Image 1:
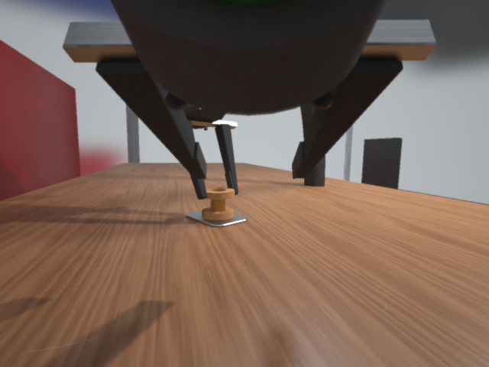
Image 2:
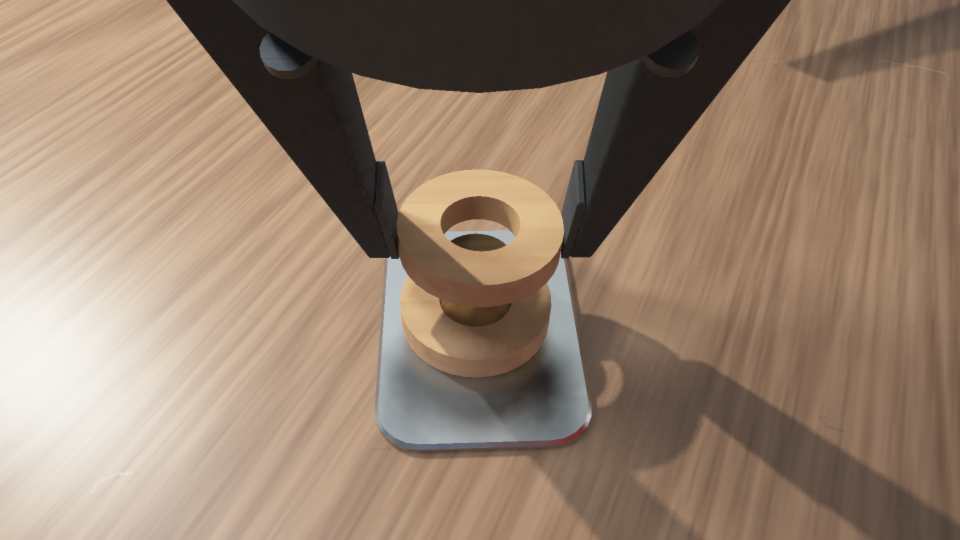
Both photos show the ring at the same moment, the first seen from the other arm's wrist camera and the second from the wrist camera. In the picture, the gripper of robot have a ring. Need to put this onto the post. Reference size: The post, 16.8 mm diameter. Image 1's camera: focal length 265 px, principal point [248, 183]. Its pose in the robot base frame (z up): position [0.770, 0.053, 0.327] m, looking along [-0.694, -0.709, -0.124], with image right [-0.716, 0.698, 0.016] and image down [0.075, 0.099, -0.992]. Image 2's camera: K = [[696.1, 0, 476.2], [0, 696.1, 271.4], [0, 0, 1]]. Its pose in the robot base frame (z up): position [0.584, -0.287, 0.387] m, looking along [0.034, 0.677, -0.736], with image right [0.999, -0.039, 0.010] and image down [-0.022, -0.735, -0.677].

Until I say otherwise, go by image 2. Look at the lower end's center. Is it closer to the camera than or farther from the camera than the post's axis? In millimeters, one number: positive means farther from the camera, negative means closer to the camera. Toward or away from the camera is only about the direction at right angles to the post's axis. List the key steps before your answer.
Image 2: lower end at [479, 245], post at [476, 259]
Image 1: lower end at [218, 196], post at [217, 198]
Let g be the gap along the axis, d the offset away from image 2's camera, and s the offset to the right in image 2
s ≈ 0.7 mm
In image 2 it looks 3.1 mm out along the axis: 0.69 g + 0.72 d = 3.1
In image 1 it looks 2.4 mm out along the axis: 0.98 g - 0.15 d - 0.1 s = 2.4
Solving: g = 2.8 mm, d = 1.6 mm
Answer: 1.6
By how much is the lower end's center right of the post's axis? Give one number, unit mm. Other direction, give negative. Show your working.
Lower end at [479, 245], post at [476, 259]
Gap along the axis ≈ 2.7 mm
Pushed straight on, it lands at [479, 254]
Its miss has a component of 3.0 px right
Scale that way ≈ 4.45 px/mm
Offset = 3.0 / 4.45 = 0.7 mm
Answer: 0.7
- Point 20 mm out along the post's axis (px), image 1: [217, 180]
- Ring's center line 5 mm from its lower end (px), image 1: [218, 192]
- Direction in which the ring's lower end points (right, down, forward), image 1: [0.00, 0.99, 0.14]
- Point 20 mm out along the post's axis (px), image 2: [477, 191]
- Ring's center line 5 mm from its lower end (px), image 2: [480, 229]
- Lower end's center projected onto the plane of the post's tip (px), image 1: [218, 198]
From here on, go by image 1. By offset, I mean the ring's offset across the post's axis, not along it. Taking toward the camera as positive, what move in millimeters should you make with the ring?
-1.8 mm
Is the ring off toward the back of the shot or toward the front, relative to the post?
Toward the front
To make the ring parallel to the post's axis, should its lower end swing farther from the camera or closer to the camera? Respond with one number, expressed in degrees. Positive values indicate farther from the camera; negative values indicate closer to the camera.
-1
